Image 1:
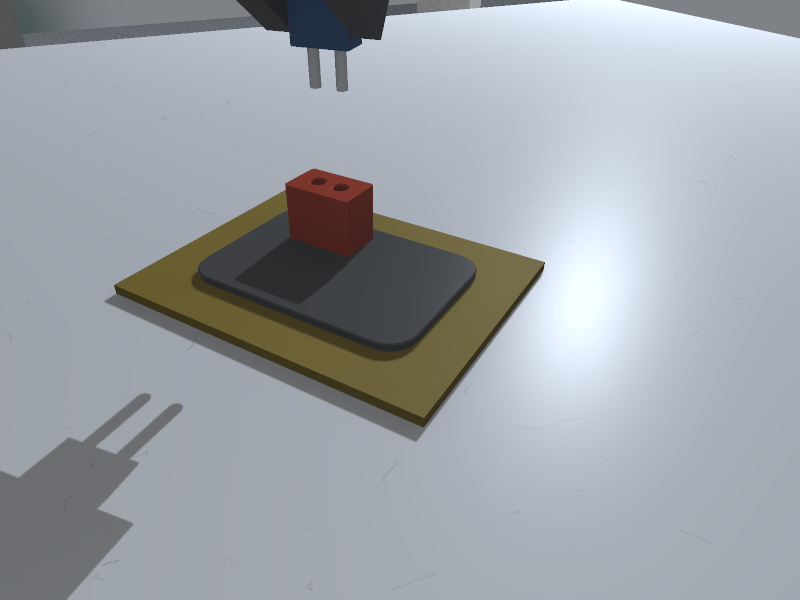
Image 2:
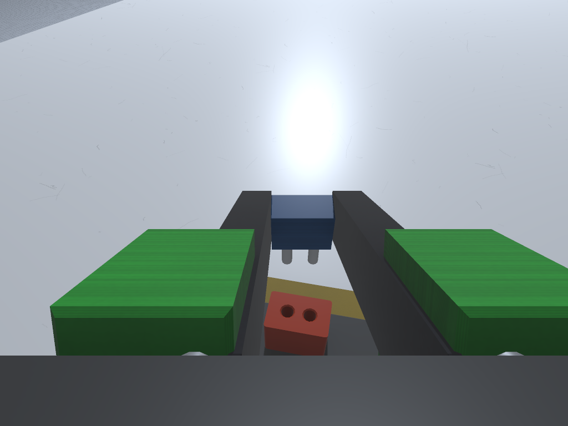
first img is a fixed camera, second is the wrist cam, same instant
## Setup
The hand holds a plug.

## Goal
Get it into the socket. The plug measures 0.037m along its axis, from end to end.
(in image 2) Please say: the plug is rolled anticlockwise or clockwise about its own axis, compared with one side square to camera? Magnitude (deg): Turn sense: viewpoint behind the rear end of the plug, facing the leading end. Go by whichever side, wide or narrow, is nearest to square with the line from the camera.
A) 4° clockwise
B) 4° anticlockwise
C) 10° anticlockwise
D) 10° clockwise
B
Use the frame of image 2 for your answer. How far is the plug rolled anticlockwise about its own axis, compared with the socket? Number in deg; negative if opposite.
11
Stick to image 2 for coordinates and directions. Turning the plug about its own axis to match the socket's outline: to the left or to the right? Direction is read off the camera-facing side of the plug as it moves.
left
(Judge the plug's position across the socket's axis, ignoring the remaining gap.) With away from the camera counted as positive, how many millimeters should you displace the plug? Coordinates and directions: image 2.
-5.5 mm
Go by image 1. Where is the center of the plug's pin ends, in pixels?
(328, 88)
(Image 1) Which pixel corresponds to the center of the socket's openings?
(329, 184)
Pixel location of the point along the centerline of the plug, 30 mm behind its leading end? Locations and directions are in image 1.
(324, 9)
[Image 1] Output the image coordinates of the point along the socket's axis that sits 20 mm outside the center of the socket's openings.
(327, 140)
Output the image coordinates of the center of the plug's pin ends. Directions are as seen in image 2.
(299, 260)
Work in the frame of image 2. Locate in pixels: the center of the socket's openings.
(298, 313)
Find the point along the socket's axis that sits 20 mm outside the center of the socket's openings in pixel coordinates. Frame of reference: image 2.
(300, 293)
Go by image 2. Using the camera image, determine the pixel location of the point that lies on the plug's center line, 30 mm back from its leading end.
(302, 218)
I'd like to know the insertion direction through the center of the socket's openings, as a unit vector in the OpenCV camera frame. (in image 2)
[-0.01, 0.67, 0.74]
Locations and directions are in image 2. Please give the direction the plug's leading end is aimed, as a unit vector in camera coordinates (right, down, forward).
[0.00, 0.66, 0.75]
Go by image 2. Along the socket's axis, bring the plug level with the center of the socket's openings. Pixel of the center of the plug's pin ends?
(296, 303)
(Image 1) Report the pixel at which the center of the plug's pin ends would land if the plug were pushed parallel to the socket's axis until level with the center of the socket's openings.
(332, 179)
